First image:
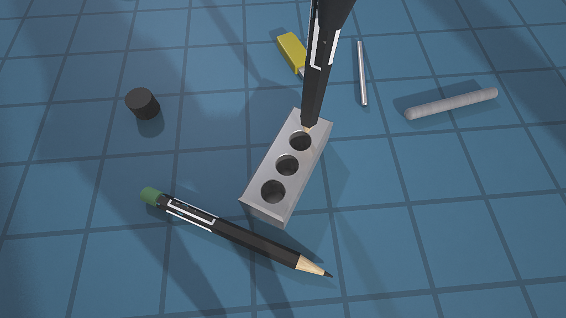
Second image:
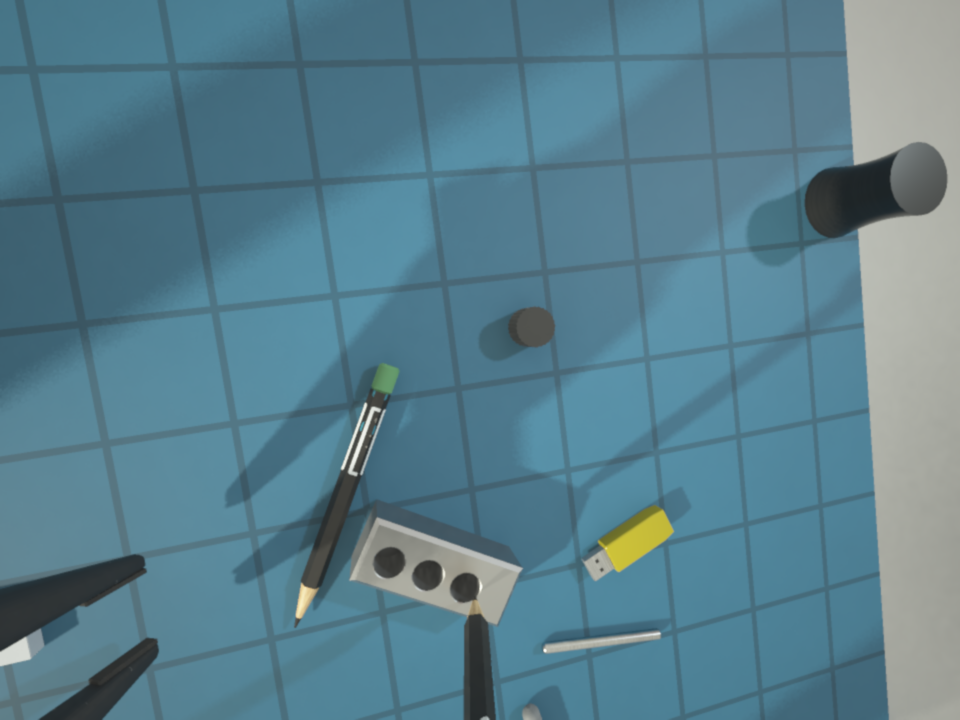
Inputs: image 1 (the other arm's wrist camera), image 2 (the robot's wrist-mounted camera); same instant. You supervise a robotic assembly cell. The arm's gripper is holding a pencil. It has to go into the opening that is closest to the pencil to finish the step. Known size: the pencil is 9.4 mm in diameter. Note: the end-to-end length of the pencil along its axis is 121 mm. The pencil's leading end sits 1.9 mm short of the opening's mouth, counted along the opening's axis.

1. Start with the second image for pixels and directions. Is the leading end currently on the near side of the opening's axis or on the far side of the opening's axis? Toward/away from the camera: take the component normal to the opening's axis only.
Far side

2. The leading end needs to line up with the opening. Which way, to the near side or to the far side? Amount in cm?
Near side, 0.42 cm

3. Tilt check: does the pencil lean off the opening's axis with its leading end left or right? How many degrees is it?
Right, 10 deg

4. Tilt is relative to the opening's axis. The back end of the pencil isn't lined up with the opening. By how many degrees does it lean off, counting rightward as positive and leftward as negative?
-10°

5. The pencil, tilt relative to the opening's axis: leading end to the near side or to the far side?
Far side

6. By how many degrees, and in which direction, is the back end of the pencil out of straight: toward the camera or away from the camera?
4°, toward the camera
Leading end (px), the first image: x=306, y=133
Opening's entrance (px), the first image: x=300, y=140
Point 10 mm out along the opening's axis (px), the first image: x=301, y=131
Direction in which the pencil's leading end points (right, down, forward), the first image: [0.02, 0.25, 0.97]
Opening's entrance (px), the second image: x=465, y=588
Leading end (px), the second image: x=474, y=596
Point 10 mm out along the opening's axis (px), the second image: x=470, y=600
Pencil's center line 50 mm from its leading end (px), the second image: x=478, y=677
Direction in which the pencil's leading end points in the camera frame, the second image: [-0.03, -0.04, 1.00]
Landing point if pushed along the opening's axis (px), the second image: x=474, y=594
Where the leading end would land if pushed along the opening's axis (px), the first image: x=305, y=135
